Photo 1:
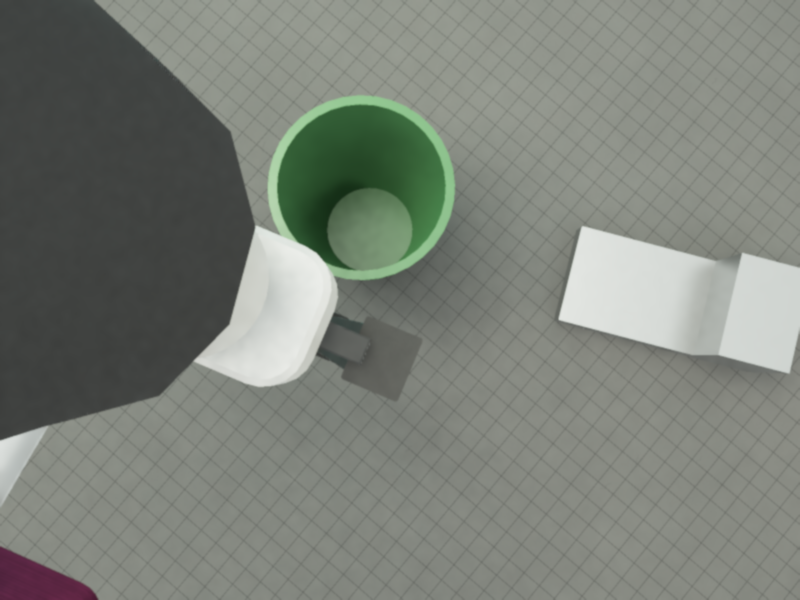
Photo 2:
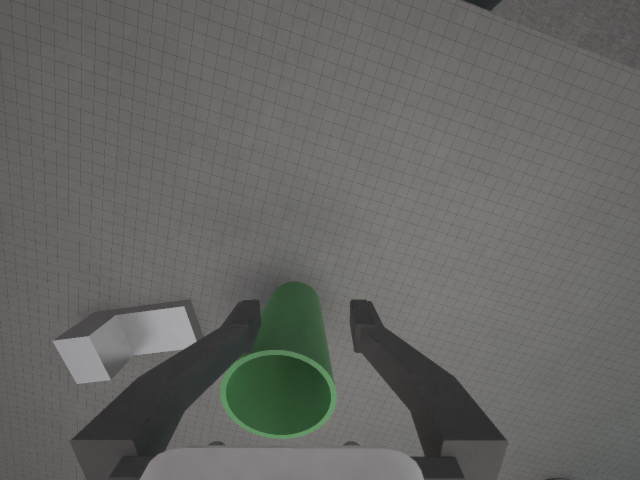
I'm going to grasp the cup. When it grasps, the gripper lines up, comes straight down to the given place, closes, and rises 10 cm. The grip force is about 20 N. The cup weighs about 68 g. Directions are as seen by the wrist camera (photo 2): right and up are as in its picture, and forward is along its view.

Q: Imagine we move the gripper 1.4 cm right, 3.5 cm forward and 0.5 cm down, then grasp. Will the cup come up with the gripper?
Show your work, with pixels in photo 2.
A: Open fingertips: (292, 304) and (364, 304)
Their height above the table: 6.8 cm
Way in: a finger hits the cup at (271, 352).
Answer: No

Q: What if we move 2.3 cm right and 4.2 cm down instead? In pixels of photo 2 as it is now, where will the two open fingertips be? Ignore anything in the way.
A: (301, 386) and (390, 385)

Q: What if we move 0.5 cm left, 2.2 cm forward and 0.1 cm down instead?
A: (260, 304) and (337, 304)

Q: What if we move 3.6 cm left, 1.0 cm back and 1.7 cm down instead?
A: (189, 349) and (284, 349)

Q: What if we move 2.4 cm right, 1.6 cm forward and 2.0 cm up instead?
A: (305, 273) and (385, 273)
